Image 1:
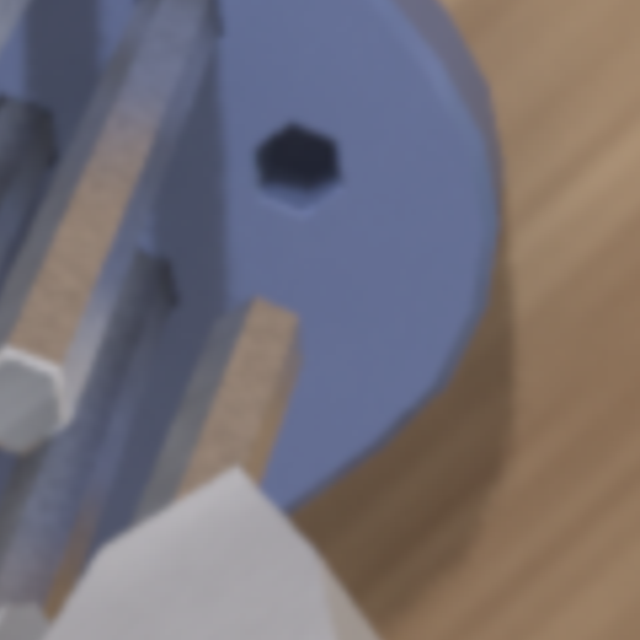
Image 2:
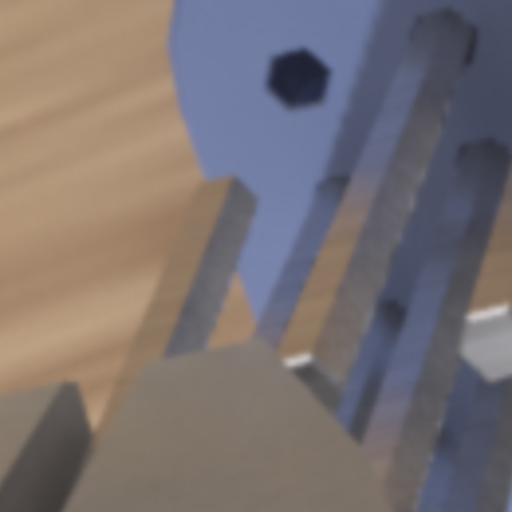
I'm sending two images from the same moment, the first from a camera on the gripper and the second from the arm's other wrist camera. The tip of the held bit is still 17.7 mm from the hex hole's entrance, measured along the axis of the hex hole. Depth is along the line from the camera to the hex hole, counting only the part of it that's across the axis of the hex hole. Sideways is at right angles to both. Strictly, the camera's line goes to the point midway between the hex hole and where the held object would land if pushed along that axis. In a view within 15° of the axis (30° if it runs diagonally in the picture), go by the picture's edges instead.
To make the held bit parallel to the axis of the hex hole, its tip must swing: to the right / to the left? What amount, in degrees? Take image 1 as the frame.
Left, 2 degrees
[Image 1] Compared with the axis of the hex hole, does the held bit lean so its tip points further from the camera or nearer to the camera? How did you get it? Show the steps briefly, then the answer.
If it were straight, the held bit would be seen about 22° from end-on
It's seen about 25° from end-on
Its rear end leans 25 - 22 = 3° further from the camera, so its tip points nearer to the camera
=> Nearer
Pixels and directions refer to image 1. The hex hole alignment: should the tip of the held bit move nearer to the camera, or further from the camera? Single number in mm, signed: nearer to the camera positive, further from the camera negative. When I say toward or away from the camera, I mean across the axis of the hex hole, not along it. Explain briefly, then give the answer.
Image 1: tip at (260, 338), hex hole at (297, 169)
Image 2: tip at (225, 204), hex hole at (298, 79)
Let g be the gap along the axis, d the offset away from image 1's camera, and s the offset to the right in image 1
s ≈ 0.4 mm
In image 1 it looks 6.2 mm out along the axis: 0.33 g + 0.94 d = 6.2
In image 2 it looks 7.0 mm out along the axis: 0.41 g - 0.9 d - 0.13 s = 7.0
Solving: g = 17.9 mm, d = 0.3 mm
=> 0.3
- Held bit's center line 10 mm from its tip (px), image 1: (214, 458)
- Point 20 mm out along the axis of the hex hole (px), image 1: (246, 351)
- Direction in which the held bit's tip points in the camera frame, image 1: [0.00, -0.22, 0.98]
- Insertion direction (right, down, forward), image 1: [-0.06, -0.18, 0.98]
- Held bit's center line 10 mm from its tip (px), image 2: (191, 292)
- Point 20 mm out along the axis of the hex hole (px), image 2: (218, 232)
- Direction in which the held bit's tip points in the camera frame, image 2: [0.00, -0.22, 0.98]
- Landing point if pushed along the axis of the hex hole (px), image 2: (296, 71)
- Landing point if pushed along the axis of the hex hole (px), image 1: (303, 178)
